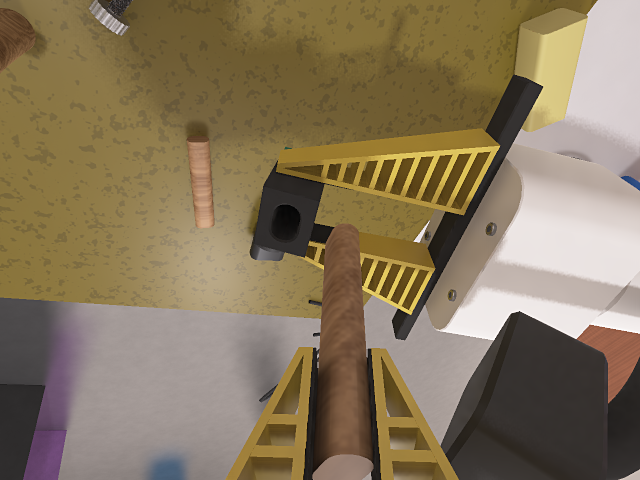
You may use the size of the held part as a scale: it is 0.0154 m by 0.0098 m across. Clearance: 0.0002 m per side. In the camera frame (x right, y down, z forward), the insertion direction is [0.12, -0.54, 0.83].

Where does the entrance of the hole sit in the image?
[285, 223]
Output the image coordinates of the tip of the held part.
[341, 240]
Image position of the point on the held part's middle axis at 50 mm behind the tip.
[342, 354]
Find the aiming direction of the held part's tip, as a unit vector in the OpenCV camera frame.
[0.05, -0.59, 0.81]
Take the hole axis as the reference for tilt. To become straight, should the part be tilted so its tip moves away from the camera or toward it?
It should be tilted so its tip moves away from the camera.
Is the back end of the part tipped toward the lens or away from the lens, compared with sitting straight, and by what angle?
Away from the lens, 1.7°
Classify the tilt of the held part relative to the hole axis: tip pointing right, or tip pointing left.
Left
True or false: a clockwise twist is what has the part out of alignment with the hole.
True
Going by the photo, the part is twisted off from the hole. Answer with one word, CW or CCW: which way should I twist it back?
CCW
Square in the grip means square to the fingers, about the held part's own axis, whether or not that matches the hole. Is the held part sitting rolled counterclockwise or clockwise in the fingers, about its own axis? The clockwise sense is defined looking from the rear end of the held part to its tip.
Clockwise
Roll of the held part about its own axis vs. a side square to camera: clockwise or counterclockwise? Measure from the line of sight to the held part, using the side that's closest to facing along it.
Clockwise
